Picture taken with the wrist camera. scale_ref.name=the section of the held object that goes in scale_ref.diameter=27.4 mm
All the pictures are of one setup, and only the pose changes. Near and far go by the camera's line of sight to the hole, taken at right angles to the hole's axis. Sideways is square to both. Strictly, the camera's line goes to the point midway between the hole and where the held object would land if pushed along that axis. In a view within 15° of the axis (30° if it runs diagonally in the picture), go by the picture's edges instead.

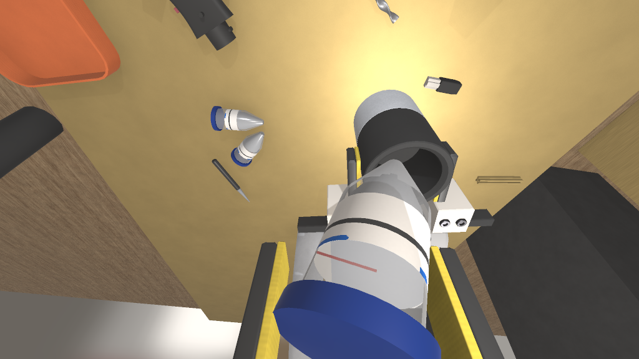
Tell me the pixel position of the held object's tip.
(394, 166)

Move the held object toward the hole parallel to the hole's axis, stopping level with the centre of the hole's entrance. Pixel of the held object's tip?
(392, 161)

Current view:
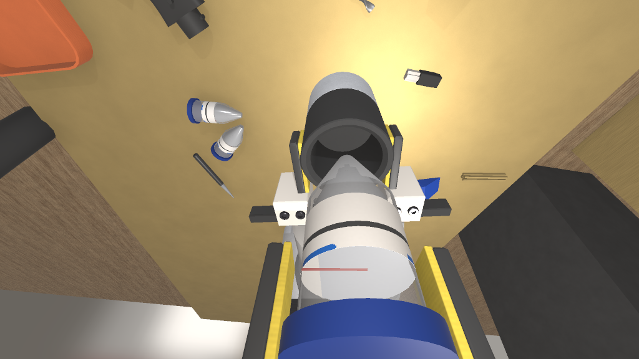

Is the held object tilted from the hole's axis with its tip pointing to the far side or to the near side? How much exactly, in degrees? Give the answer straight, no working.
0.0°

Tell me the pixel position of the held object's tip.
(346, 162)

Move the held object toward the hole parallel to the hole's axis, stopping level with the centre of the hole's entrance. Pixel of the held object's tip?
(346, 161)

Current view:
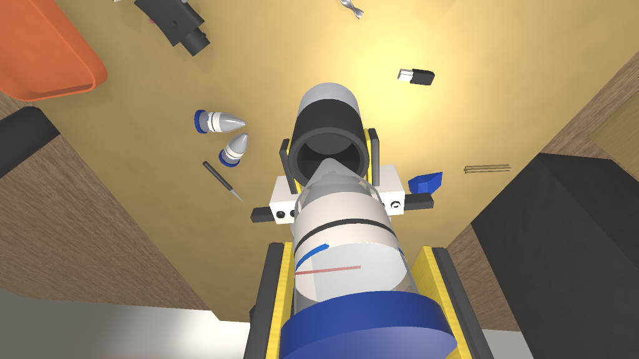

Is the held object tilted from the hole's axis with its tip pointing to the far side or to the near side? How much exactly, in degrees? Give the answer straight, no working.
far side, 2.1°

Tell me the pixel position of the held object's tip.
(329, 165)

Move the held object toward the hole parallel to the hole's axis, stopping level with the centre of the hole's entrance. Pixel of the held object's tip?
(329, 151)

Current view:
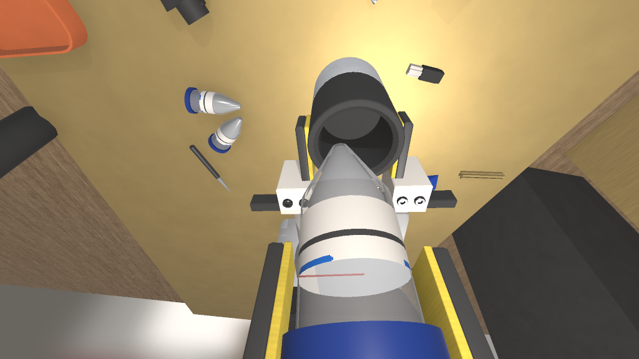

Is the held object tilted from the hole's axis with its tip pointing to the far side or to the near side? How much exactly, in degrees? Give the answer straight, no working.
near side, 8.3°

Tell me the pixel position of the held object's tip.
(340, 150)

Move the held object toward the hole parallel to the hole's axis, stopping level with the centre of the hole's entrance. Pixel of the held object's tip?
(339, 146)

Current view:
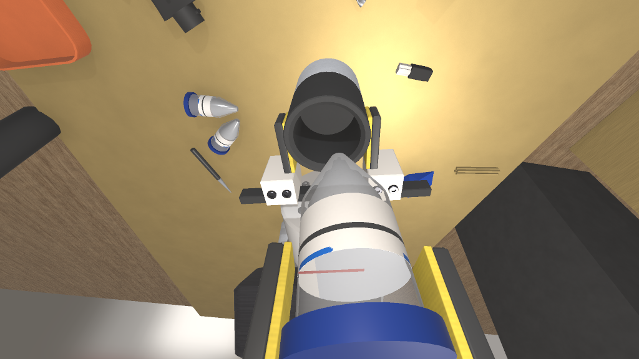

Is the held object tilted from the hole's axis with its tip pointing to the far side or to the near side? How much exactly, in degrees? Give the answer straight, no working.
near side, 1.6°

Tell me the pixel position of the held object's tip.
(338, 159)

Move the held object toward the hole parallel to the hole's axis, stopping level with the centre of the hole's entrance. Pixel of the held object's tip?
(338, 144)

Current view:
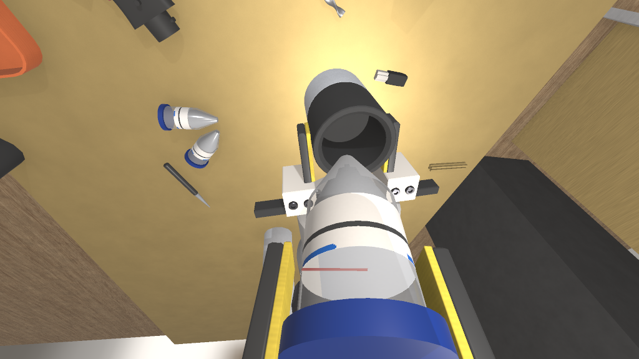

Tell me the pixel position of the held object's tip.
(346, 162)

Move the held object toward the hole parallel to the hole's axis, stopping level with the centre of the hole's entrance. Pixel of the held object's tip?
(341, 147)

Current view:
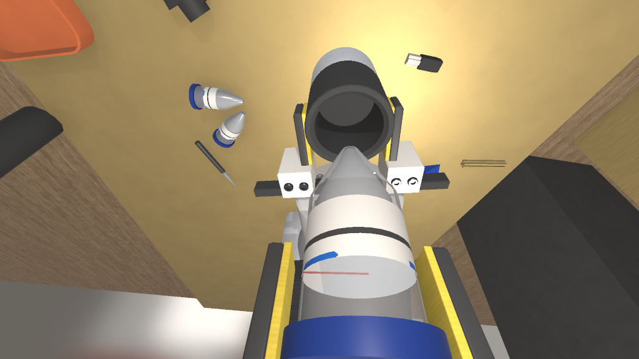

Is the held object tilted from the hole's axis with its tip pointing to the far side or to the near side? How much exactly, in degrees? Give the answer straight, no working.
near side, 4.8°

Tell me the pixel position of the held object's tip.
(349, 152)

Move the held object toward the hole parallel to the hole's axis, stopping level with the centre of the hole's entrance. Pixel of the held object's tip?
(348, 135)

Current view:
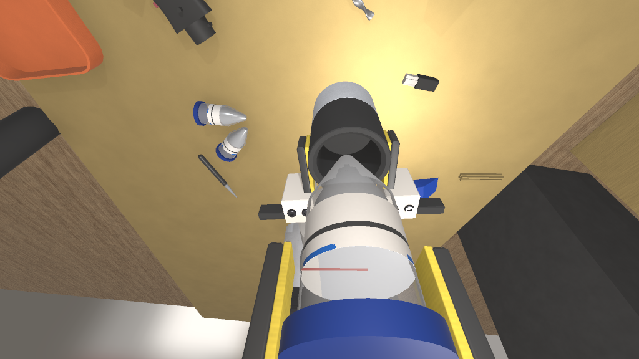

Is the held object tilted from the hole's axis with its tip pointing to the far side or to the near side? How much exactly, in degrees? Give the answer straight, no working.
0.0°

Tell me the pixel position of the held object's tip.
(346, 162)

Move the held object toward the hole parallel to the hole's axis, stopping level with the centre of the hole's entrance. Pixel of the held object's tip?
(345, 150)
